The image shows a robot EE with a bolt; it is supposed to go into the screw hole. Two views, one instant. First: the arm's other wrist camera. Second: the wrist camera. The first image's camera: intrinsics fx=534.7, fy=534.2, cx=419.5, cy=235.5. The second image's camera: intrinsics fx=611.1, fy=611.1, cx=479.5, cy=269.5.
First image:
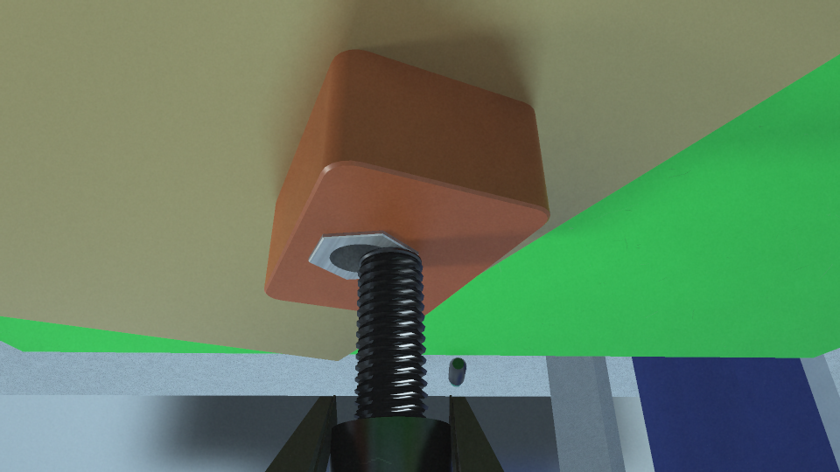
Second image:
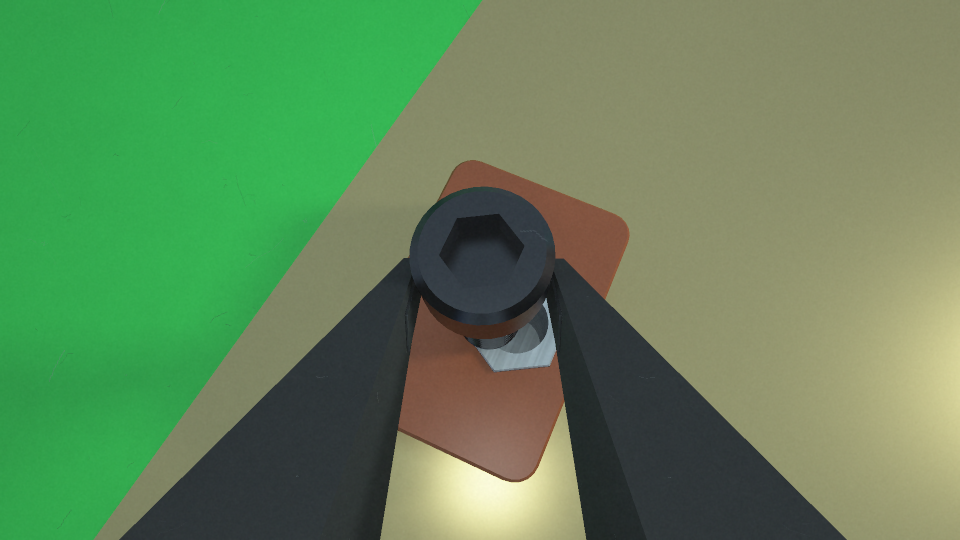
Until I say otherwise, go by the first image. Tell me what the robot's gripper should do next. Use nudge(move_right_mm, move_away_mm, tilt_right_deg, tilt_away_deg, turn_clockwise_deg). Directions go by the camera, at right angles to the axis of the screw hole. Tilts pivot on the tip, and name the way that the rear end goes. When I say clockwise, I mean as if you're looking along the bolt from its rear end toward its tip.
nudge(-8.4, 0.2, -1, 2, 0)
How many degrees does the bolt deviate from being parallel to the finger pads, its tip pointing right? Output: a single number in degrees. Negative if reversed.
-2
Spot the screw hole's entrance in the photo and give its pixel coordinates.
(362, 259)
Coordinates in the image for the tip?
(390, 261)
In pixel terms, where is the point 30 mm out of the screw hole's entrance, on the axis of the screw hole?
(358, 355)
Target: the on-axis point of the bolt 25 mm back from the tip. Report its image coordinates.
(390, 339)
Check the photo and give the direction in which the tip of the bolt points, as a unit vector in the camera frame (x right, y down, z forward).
[-0.03, -0.87, 0.50]
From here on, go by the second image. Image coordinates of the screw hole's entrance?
(516, 321)
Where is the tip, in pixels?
(489, 319)
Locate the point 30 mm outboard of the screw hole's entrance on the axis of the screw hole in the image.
(520, 294)
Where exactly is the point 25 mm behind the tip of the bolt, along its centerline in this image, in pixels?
(487, 299)
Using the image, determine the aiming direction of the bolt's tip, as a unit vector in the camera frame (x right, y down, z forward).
[0.04, 0.29, 0.96]
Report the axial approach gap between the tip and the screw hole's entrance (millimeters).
0.5
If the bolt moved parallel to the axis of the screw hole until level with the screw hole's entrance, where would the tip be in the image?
(489, 319)
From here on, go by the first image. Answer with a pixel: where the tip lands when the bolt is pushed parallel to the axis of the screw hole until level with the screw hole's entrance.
(390, 259)
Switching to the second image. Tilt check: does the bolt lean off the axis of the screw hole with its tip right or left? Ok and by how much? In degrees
1° right
